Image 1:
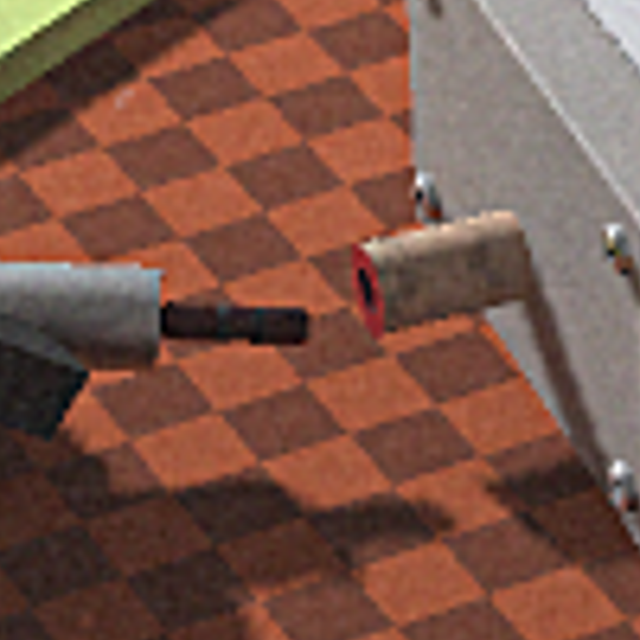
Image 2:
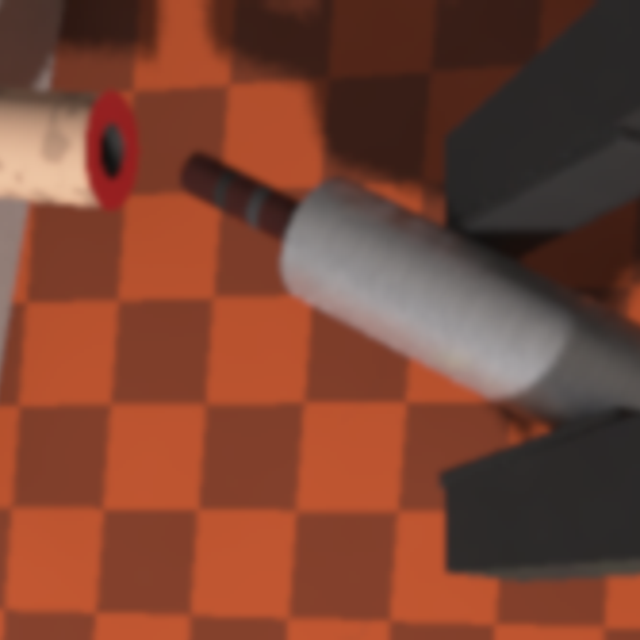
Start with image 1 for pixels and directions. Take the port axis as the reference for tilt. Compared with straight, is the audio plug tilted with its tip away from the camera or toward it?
It's tilted with its tip toward the camera.

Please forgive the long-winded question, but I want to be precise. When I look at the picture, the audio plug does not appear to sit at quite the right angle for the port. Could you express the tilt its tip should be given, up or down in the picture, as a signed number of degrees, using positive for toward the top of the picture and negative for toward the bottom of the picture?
+15.7°

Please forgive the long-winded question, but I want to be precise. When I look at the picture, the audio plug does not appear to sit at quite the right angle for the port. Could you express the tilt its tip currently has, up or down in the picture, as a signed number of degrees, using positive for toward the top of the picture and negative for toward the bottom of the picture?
-15.7°

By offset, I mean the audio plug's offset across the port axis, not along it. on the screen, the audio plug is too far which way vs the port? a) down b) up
a

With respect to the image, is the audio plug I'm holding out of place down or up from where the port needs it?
down

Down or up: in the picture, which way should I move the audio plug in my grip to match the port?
up

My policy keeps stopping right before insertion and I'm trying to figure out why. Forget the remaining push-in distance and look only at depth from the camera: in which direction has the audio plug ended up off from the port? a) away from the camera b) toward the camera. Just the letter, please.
a

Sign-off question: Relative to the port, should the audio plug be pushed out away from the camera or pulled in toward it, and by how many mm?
In toward the camera, 1.6 mm
